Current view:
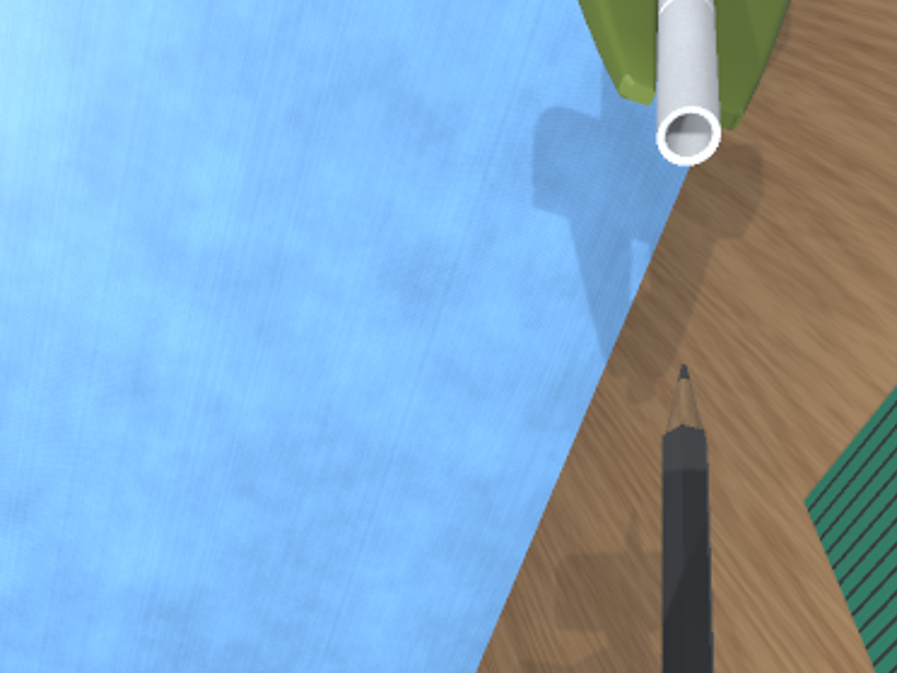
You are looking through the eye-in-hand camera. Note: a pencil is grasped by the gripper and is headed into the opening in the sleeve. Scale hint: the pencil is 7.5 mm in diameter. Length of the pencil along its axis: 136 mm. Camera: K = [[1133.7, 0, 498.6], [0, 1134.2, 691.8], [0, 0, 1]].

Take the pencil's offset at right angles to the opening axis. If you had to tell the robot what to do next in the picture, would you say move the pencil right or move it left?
I'd say move it right.

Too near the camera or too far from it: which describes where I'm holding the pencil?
Too near the camera.

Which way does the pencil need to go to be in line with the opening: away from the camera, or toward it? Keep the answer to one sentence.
It needs to go away from the camera.

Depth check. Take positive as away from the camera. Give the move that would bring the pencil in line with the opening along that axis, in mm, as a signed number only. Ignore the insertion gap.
+4
